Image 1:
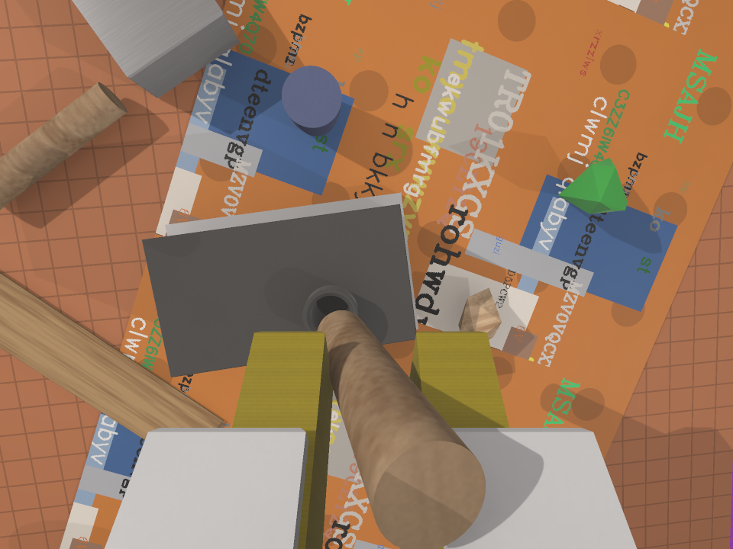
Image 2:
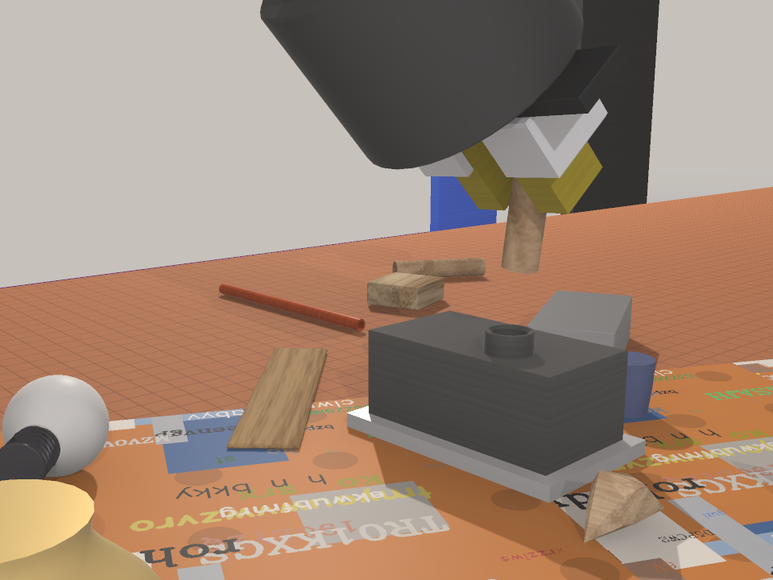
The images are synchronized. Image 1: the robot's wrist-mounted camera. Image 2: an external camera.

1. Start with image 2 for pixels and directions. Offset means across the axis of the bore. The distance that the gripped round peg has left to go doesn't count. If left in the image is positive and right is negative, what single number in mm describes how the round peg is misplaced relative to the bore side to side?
-2.9 mm
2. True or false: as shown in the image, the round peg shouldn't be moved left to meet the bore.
False
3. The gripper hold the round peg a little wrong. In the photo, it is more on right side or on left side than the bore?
Right side
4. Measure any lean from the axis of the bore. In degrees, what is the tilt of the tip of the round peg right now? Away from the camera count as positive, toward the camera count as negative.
+7°
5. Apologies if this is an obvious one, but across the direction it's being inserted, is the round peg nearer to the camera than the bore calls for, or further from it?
nearer
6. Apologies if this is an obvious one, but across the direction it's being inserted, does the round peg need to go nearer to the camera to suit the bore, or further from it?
further
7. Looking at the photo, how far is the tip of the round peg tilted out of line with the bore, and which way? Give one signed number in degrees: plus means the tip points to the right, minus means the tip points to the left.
-6°
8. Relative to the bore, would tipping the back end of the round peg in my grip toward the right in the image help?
No
